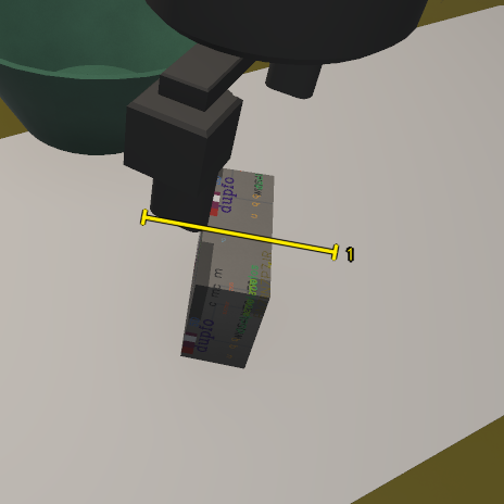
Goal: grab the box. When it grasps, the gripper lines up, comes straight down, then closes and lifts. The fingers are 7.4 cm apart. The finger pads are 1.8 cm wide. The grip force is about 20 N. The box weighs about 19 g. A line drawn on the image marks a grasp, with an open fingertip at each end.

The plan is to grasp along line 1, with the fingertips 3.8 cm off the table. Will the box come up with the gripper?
Yes.
